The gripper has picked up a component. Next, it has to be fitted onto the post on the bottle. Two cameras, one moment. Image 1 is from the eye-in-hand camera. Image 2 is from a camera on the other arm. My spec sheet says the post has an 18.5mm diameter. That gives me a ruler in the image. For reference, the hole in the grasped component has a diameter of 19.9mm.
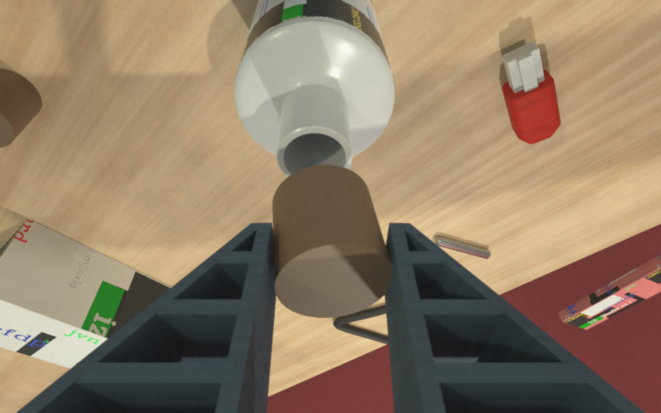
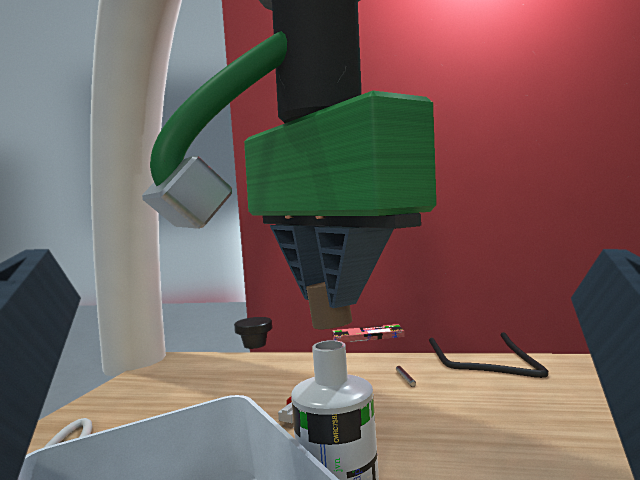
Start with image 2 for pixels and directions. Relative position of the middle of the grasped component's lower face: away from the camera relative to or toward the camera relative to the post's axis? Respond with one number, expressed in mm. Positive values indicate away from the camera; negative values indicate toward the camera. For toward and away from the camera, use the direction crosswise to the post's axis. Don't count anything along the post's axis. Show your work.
Image 2: leading end at (332, 324), post at (328, 345)
Image 1: leading end at (321, 203), post at (314, 159)
Let g be the gap along the axis, d the offset away from image 2's camera, and s the offset to the right in image 2
s ≈ 3.0 mm
In image 2 it looks 11.3 mm out along the axis: 0.95 g + 0.3 d = 11.3
In image 1 it looks 1.6 mm across the axis (right is positive): 0.86 d - 0.5 s = 1.6
Solving: g = 10.8 mm, d = 3.6 mm
Answer: 3.6
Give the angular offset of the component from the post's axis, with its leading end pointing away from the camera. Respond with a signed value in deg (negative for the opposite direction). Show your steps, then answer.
If it were straight, the component would be seen about 75° from end-on
It's seen about 79° from end-on
Its back end leans 79 - 75 = 4° away from the camera, so its leading end points toward the camera
Answer: -4
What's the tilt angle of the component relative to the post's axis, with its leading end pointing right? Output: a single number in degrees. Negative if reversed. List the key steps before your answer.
Leading end at (332, 324)
10 mm back along its center line: (329, 306)
If it were straight, that would be at (331, 306)
The difference has a component of 1.7 px left
At about 1.77 px/mm, that's 1.7 / 1.77 = 1.0 mm
Its back end leans asin(1.0 / 10) = 6° that way, so its leading end points right
Answer: 6
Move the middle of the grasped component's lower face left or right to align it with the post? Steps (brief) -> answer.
Leading end at (332, 324), post at (328, 345)
Gap along the axis ≈ 10.7 mm
Pushed straight on, it lands at (334, 342)
Its miss has a component of 5.4 px right
Scale that way ≈ 1.78 px/mm
Offset = 5.4 / 1.78 = 3.0 mm
Answer: left
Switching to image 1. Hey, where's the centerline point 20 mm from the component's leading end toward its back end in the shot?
(332, 271)
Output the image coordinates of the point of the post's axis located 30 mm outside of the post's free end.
(314, 257)
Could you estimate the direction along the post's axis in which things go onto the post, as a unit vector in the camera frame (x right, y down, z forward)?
[-0.02, -0.71, 0.71]
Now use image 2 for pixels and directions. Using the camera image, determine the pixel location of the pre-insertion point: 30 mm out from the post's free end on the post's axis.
(325, 292)
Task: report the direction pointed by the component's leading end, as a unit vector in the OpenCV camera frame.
[0.16, 0.99, -0.01]
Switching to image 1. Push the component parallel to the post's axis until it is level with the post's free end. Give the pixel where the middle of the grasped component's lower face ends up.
(321, 173)
